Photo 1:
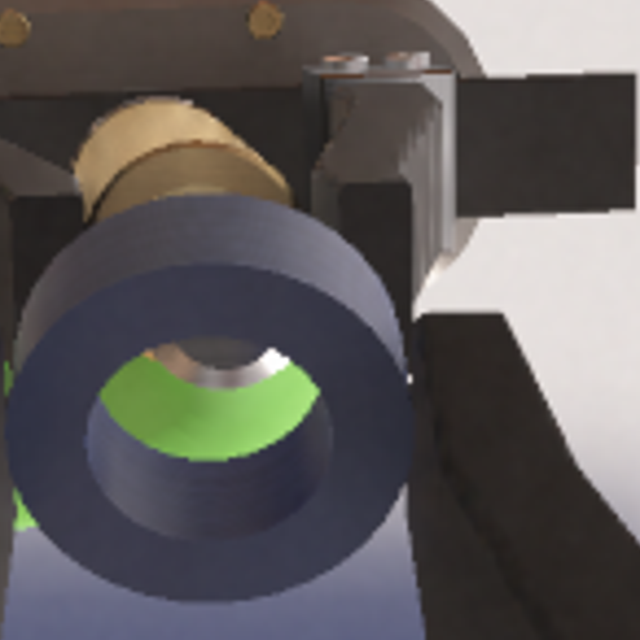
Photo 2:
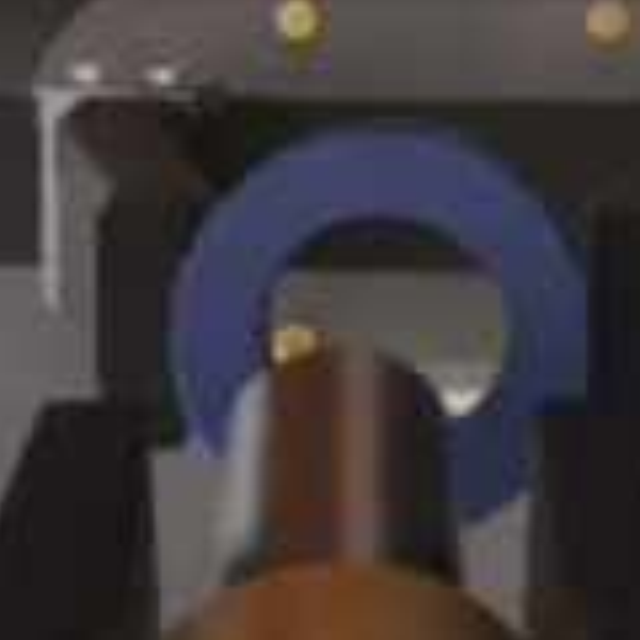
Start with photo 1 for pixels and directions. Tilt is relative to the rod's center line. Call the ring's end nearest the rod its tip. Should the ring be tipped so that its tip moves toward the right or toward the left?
Its tip should move toward the left.

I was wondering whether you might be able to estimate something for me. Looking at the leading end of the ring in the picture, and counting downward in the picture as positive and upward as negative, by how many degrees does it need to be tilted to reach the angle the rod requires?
+20°

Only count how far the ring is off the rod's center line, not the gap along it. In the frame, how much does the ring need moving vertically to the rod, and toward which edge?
1.6 mm, toward the top edge

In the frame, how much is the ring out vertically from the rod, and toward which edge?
1.6 mm, toward the bottom edge

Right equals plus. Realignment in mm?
2.5 mm
